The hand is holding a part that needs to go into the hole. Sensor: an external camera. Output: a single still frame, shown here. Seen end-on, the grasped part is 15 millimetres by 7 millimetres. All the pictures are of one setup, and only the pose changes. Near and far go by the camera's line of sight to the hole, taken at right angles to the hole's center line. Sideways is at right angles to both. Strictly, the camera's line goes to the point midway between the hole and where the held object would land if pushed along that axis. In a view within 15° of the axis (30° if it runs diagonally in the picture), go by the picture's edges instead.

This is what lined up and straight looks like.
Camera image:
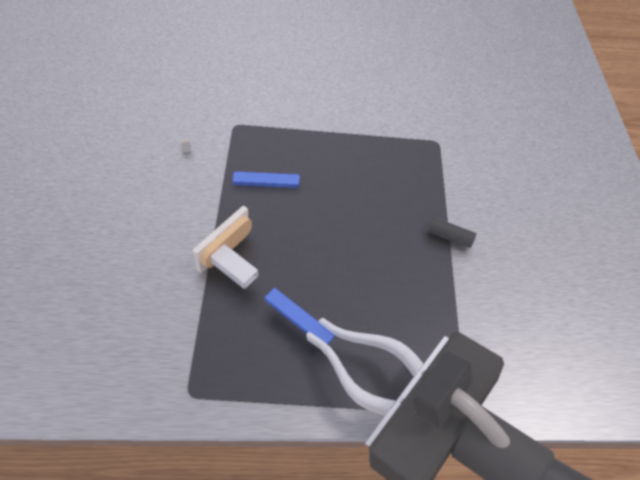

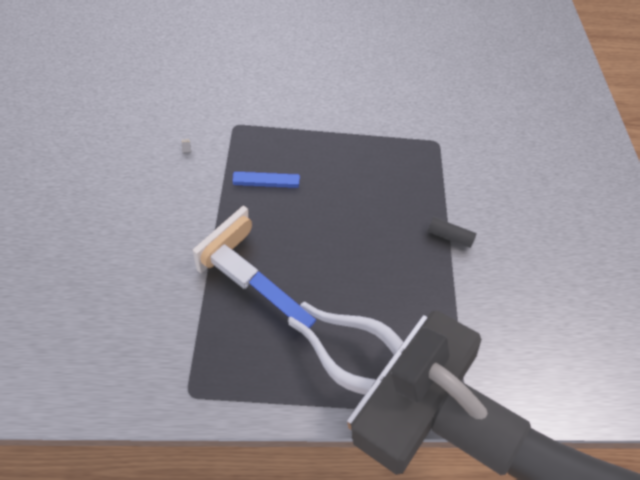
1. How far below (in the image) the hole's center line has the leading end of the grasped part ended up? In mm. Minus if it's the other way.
-3.7
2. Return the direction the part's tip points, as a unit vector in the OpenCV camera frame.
[-0.75, -0.58, 0.30]

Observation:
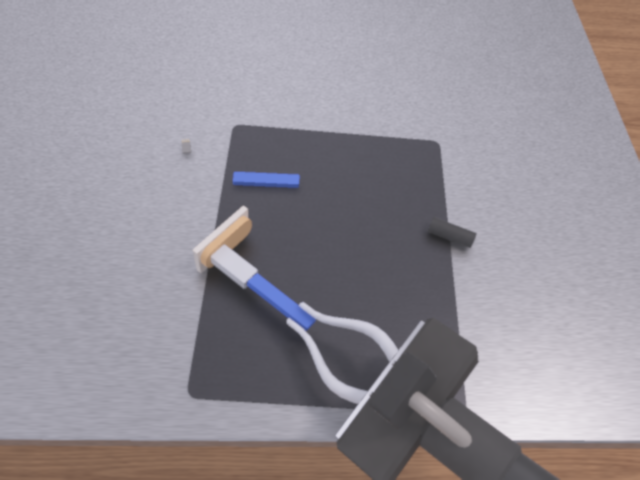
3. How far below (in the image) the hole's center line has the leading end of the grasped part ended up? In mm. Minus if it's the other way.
-0.8
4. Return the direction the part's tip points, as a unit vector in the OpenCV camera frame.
[-0.77, -0.56, 0.30]

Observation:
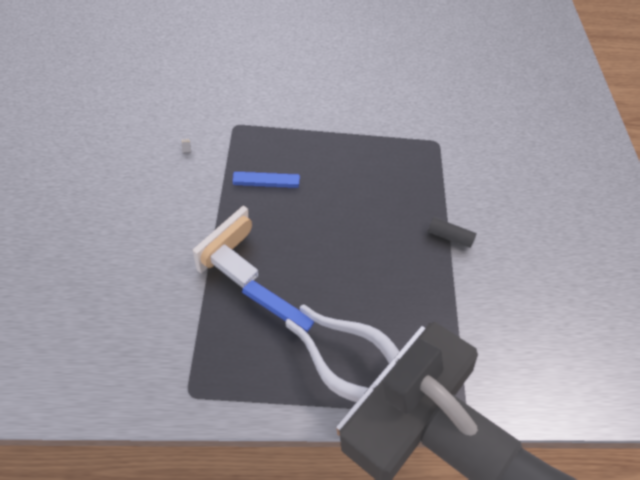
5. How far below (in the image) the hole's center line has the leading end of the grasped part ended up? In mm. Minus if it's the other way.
7.9
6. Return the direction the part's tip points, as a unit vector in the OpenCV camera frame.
[-0.83, -0.50, 0.25]

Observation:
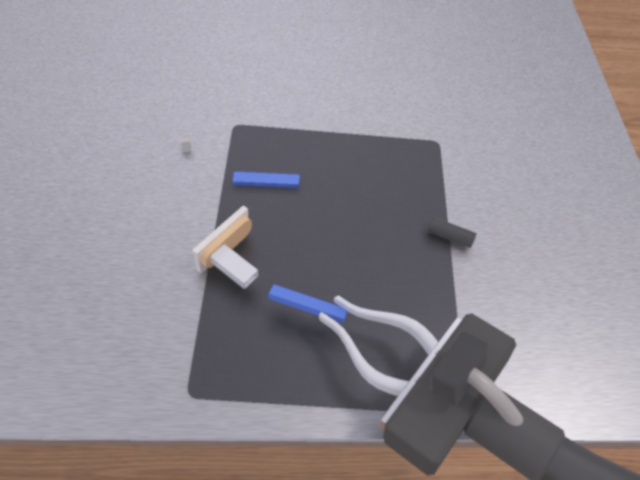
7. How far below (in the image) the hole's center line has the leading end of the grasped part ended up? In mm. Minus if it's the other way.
-2.9
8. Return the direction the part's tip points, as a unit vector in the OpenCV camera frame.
[-0.95, -0.31, 0.11]

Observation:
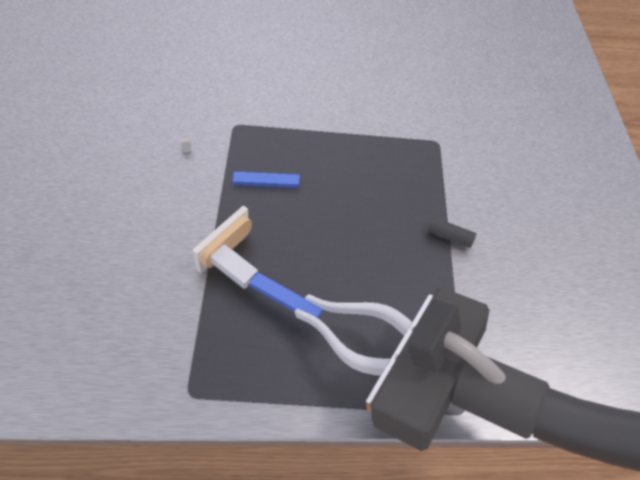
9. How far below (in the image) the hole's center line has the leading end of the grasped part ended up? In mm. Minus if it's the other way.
-1.9
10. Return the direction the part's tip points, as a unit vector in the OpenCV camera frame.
[-0.85, -0.44, 0.28]

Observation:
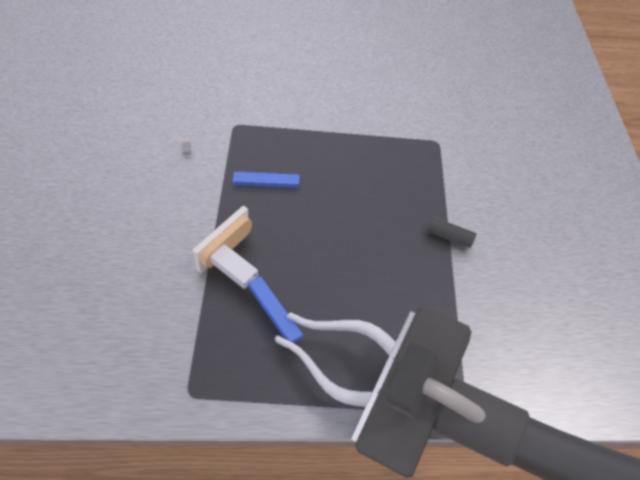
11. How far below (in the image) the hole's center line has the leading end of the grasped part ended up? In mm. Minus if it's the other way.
-0.8
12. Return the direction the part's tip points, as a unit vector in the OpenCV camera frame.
[-0.57, -0.70, 0.43]

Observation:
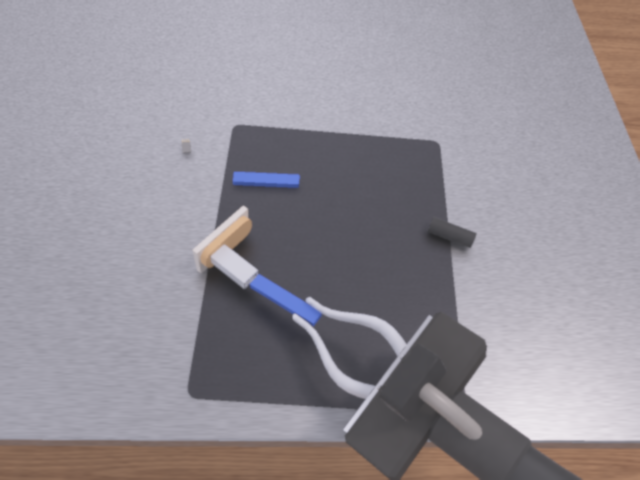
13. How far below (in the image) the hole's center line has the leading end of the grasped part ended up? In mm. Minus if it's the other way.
-1.2
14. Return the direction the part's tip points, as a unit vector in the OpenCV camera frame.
[-0.82, -0.46, 0.33]
